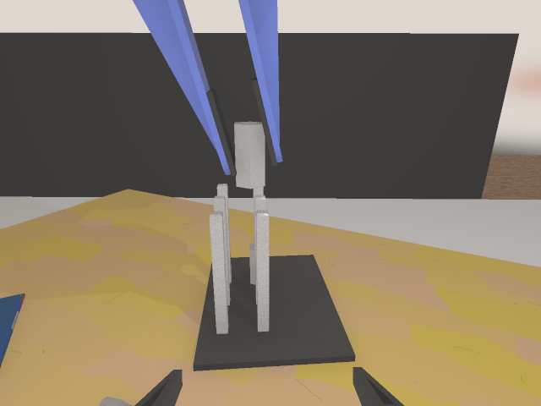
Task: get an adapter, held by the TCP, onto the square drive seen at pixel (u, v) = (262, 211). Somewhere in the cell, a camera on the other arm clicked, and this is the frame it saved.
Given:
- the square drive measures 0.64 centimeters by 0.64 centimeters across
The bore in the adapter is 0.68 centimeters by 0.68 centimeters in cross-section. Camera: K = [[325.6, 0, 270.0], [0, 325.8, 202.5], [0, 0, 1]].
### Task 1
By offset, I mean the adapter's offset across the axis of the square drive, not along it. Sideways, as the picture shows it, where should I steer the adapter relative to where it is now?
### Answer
Further right
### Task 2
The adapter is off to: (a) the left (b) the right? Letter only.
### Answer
a
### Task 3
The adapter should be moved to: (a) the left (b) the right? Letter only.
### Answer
b
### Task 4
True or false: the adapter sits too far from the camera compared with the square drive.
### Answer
False
